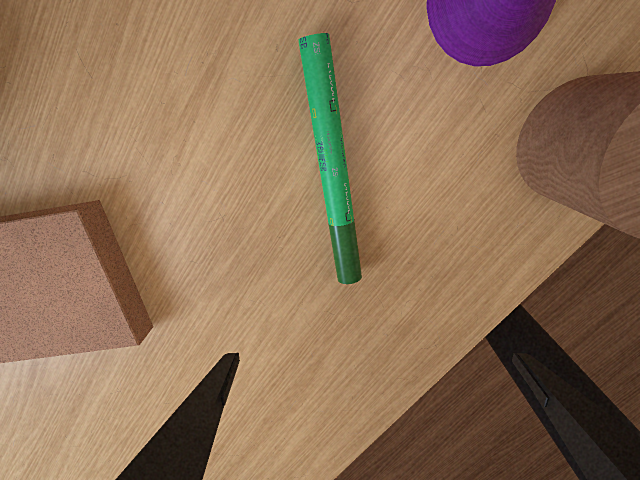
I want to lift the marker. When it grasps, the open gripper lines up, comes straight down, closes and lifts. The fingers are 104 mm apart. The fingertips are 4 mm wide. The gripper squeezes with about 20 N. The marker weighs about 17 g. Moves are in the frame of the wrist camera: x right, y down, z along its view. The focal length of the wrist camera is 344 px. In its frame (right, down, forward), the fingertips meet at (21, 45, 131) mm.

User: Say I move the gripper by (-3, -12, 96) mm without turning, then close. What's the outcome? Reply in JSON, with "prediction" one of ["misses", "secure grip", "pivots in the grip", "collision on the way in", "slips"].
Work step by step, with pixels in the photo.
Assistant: Open fingertips: (268, 289) and (426, 288)
Their height above the table: 11 mm
Way in: clear.
Between the pads: nothing. They close 4 mm to the side of it.
Answer: {"prediction": "misses"}

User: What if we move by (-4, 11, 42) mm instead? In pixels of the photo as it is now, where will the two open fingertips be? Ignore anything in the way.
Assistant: (251, 350) and (458, 350)

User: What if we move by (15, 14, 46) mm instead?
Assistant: (289, 352) and (491, 353)

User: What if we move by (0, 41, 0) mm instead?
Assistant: (239, 462) and (512, 464)

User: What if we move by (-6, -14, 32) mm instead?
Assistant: (243, 304) and (461, 304)

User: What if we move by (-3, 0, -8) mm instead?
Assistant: (226, 363) and (516, 364)

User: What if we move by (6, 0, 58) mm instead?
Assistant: (274, 320) and (463, 320)

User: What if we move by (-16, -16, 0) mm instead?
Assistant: (197, 314) and (470, 313)
